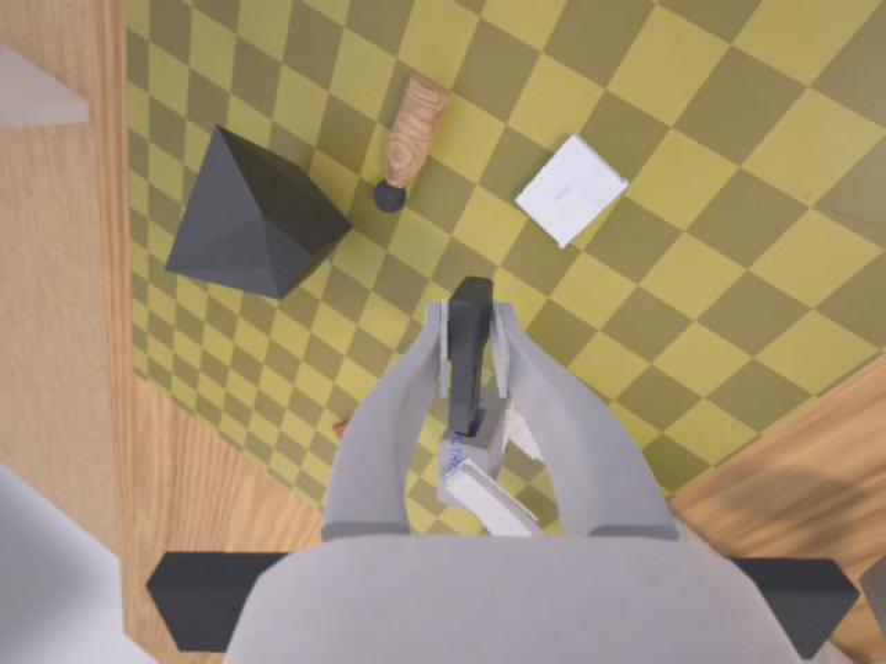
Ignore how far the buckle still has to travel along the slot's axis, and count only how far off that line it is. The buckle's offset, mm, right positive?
-2.6 mm
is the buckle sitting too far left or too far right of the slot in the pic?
too far left
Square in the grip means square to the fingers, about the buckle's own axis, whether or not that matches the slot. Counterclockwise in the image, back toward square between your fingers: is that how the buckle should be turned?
Yes
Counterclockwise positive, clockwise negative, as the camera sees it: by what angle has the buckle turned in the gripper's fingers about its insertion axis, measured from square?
-17.3°
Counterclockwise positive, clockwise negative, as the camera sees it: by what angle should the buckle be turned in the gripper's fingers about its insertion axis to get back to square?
17.3°
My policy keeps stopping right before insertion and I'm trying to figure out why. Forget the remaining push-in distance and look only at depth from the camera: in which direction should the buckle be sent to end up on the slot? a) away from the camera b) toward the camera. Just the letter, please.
a
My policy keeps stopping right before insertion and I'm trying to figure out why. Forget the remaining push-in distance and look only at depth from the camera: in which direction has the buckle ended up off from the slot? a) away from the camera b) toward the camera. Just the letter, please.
b
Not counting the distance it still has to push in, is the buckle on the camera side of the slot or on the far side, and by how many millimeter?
On the camera side, 9.0 mm.
